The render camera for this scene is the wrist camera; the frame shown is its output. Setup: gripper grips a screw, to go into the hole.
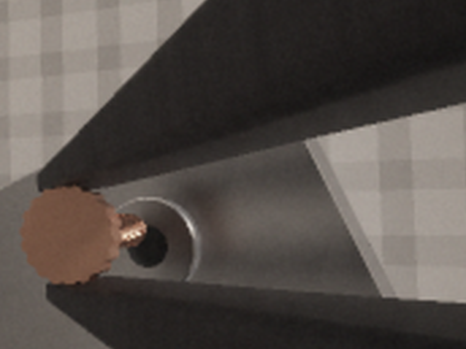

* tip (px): (129, 230)
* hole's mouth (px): (147, 246)
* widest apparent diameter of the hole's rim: 43 px
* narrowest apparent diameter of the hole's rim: 40 px
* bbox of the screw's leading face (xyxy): [114, 213, 145, 246]
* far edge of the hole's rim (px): (127, 248)
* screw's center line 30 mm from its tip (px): (67, 234)
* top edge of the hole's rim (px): (144, 225)
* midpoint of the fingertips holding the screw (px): (75, 234)
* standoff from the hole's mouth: 2.4 mm
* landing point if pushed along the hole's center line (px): (134, 229)
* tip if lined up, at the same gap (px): (142, 247)
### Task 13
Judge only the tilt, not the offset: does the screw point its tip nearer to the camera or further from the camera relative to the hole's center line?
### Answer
further
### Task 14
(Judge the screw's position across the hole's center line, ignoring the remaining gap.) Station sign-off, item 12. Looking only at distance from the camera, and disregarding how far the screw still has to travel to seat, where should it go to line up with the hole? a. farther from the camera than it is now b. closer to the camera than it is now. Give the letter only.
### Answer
b
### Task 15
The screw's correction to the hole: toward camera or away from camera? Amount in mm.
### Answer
Toward camera, 2.0 mm.
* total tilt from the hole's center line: 2°
